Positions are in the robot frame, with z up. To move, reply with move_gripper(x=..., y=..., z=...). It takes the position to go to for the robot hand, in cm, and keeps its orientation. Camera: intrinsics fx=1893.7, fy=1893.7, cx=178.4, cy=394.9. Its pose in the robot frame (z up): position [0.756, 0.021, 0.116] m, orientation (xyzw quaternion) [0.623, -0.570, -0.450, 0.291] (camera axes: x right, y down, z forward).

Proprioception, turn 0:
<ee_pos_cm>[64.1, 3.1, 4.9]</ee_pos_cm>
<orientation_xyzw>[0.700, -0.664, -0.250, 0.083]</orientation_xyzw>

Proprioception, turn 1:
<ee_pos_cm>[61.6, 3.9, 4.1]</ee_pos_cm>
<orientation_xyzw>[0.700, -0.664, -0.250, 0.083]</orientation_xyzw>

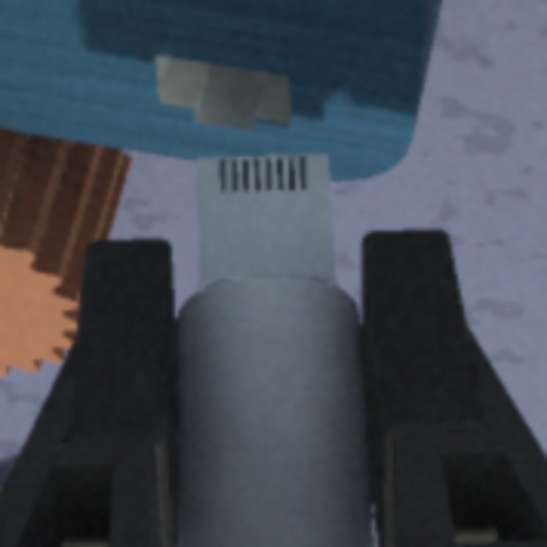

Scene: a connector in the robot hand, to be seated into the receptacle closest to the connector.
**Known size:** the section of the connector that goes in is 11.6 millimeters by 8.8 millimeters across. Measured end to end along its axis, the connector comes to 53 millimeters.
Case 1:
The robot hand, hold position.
move_gripper(x=61.6, y=3.9, z=4.1)

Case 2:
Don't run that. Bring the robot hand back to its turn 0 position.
move_gripper(x=64.1, y=3.1, z=4.9)
